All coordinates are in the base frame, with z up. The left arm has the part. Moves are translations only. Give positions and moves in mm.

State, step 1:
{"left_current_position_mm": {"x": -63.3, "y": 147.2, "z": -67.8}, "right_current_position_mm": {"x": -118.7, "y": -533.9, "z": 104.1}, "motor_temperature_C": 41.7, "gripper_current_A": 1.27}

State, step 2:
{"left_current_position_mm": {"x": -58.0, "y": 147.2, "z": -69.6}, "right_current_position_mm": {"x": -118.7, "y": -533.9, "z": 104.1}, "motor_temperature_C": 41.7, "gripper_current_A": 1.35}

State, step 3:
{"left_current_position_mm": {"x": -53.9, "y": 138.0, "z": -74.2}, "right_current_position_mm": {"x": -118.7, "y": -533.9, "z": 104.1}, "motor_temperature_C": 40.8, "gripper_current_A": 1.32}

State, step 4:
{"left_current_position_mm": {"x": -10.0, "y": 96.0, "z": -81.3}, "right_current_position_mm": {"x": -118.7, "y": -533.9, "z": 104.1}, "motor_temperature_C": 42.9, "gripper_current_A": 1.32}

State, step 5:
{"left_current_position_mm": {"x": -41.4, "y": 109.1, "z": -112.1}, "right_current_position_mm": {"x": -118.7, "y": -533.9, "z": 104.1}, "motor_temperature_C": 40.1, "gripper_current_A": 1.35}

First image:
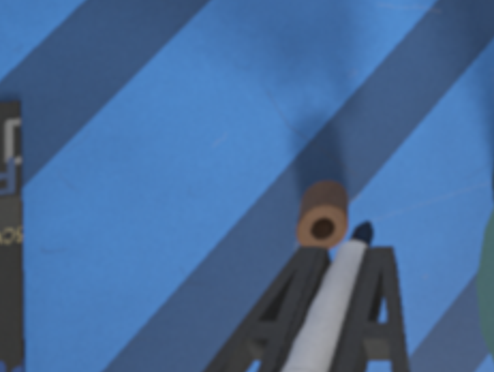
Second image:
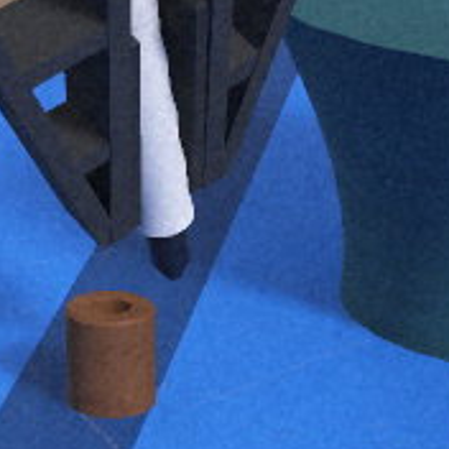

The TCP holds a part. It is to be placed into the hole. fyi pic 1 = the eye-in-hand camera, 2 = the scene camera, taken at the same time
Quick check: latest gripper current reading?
1.35 A

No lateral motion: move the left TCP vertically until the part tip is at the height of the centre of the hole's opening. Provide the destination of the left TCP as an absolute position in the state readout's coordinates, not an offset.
{"x": -41.4, "y": 109.1, "z": -114.0}
